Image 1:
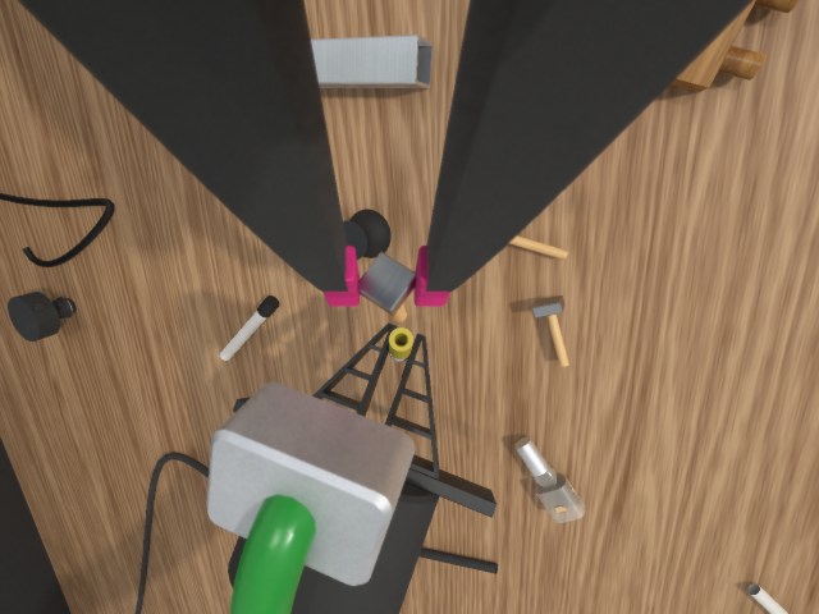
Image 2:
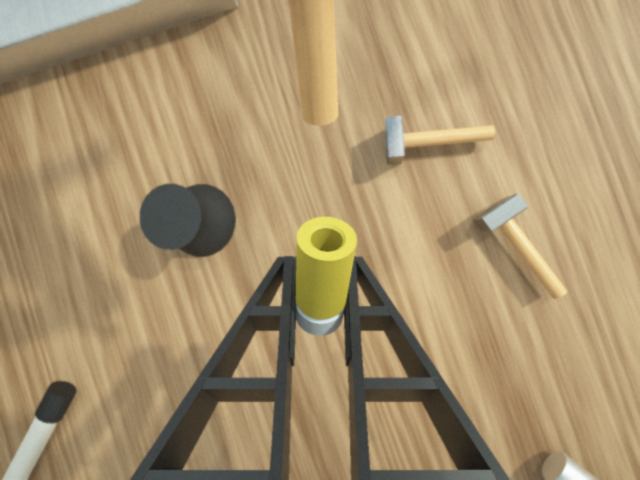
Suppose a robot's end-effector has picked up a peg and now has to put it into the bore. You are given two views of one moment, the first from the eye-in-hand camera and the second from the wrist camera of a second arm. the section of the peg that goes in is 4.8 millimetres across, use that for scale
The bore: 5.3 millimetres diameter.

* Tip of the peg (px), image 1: (400, 315)
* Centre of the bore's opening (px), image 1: (401, 339)
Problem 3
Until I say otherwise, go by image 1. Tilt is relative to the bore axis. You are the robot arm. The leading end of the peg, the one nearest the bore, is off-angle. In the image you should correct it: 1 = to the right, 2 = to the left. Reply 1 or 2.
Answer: 2
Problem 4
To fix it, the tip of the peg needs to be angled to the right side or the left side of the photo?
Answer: It needs to be angled to the left side.
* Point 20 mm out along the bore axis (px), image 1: (402, 325)
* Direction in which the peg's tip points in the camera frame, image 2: [0.07, 0.64, 0.76]
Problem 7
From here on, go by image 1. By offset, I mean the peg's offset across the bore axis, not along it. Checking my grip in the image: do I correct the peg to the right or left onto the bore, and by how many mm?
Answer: Right, 0.8 mm
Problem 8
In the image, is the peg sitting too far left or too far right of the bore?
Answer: Left
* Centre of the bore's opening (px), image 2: (326, 237)
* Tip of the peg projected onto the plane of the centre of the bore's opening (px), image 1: (399, 329)
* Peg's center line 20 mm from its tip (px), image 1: (392, 297)
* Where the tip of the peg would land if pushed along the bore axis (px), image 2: (313, 222)
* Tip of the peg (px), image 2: (320, 115)
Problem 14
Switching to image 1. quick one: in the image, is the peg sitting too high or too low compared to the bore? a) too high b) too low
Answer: a
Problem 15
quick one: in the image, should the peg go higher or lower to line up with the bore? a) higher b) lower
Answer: b
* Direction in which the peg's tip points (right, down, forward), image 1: [0.12, 0.29, 0.95]
